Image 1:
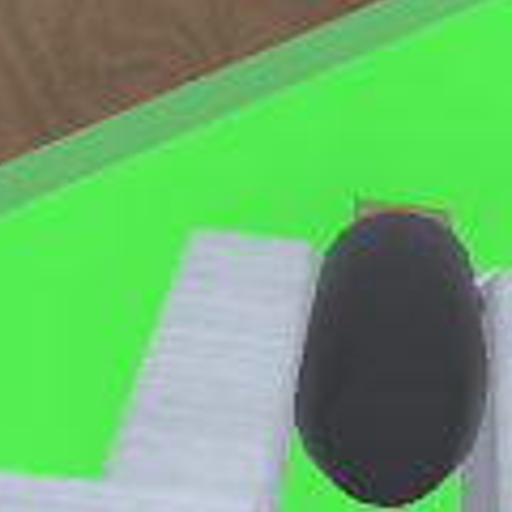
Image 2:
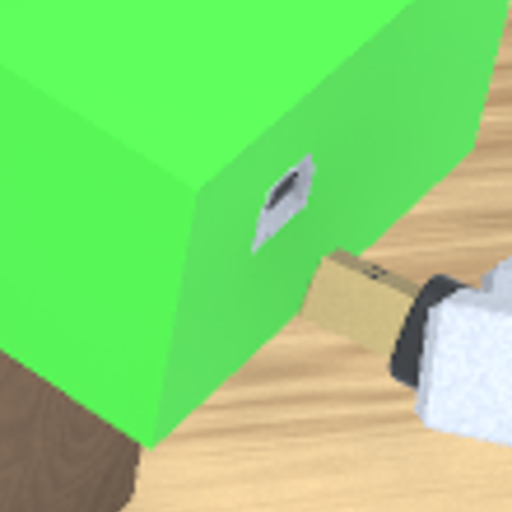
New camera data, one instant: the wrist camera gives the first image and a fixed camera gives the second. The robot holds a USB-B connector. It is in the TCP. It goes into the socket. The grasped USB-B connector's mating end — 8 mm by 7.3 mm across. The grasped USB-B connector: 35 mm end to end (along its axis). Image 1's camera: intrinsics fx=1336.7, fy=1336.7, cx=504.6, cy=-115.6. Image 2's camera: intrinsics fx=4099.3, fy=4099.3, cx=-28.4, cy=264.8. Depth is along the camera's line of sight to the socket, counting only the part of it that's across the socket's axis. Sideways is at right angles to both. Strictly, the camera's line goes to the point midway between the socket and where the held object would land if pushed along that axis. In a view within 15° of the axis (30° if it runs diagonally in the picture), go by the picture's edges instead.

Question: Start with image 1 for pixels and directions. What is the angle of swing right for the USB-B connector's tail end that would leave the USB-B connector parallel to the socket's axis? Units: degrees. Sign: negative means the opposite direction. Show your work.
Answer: Tip at (396, 245)
30 mm back along its center line: (391, 399)
If it were straight, that would be at (459, 358)
The difference has a component of 80.1 px left
At about 16.82 px/mm, that's 80.1 / 16.82 = 4.8 mm
Its tail end leans asin(4.8 / 30) = 9° that way, so its tip points right
Final answer: +9
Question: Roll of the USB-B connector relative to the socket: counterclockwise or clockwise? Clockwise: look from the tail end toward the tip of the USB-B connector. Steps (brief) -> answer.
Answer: Across its tip, its midline runs from (348, 239) to (443, 251)
Matched to the socket, that would run from (351, 264) to (440, 226)
So it's rolled about 31° clockwise
Final answer: clockwise
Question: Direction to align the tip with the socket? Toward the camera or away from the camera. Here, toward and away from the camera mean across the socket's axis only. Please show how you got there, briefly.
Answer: Image 1: tip at (396, 245), socket at (465, 342)
Image 2: tip at (319, 280), socket at (285, 199)
Let g be the gap along the axis, d the offset away from image 1's camera, and s the offset to the right in image 1
s ≈ -1.0 mm
In image 1 it looks -9.6 mm out along the axis: 0.34 g + 0.94 d + 0.01 s = -9.6
In image 2 it looks 8.2 mm out along the axis: 0.95 g - 0.27 d - 0.18 s = 8.2
Solving: g = 5.0 mm, d = -12.0 mm
Final answer: away
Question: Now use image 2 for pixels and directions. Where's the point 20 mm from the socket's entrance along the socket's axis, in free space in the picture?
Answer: (430, 292)
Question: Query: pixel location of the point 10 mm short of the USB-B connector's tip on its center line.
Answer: (397, 317)
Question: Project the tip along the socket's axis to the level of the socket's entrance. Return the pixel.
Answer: (283, 257)
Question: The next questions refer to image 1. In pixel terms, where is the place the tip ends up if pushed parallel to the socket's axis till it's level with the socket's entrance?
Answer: (388, 232)
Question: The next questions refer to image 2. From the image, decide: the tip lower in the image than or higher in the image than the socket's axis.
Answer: lower
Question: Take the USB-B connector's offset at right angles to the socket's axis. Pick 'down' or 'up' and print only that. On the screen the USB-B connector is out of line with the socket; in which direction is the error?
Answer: down
